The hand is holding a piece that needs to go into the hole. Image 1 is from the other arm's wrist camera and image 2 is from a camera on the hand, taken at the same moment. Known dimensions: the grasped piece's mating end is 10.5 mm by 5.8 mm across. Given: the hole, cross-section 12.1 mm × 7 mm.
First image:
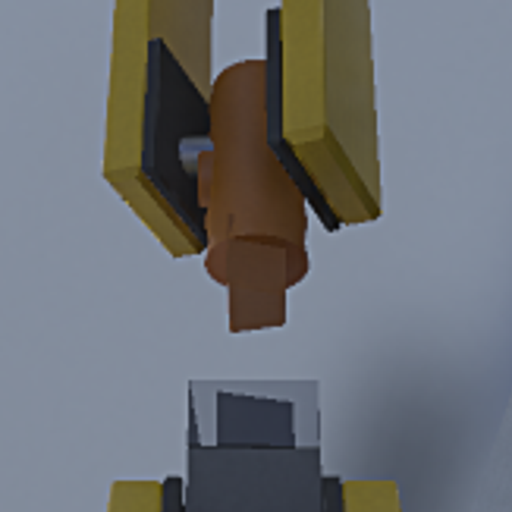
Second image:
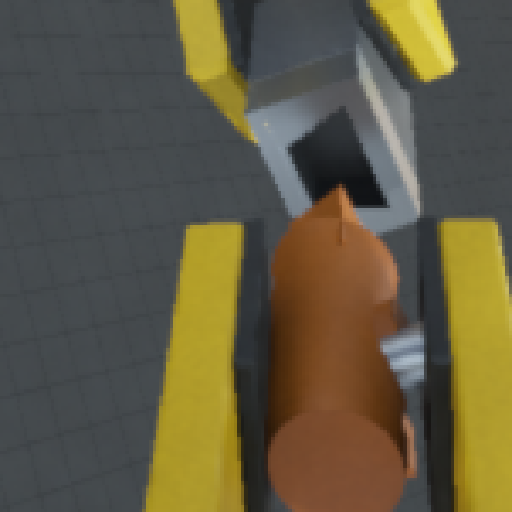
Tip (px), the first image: [256, 310]
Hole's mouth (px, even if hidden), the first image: [257, 418]
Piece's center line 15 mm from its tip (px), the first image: [256, 186]
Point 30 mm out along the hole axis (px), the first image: [256, 160]
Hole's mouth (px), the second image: [333, 167]
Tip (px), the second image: [334, 239]
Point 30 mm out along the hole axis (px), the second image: [334, 377]
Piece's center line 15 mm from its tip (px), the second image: [335, 350]
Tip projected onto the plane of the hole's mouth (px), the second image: [333, 167]
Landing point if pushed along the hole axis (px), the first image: [257, 418]
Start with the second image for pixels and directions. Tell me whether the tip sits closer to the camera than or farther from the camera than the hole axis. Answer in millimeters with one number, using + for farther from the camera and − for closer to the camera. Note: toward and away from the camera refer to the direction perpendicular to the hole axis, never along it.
0.0
